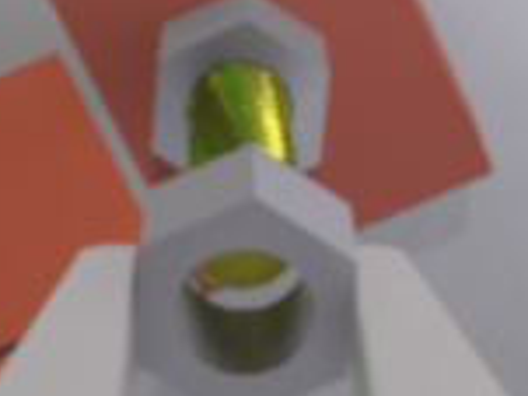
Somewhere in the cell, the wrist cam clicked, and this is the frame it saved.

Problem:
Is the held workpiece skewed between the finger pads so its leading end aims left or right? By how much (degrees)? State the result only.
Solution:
0.0 degrees
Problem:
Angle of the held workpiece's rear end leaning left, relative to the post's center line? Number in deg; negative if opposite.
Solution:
0.0
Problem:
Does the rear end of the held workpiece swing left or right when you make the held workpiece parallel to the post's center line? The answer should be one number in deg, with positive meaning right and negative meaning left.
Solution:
0.0
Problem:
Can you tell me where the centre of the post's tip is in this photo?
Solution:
(242, 237)
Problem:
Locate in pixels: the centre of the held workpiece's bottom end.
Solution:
(243, 249)
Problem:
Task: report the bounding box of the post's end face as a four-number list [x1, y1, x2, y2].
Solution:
[183, 182, 302, 291]
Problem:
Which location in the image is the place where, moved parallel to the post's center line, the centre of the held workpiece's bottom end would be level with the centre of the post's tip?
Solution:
(242, 237)
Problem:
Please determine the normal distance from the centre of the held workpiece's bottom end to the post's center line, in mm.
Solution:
0.0 mm
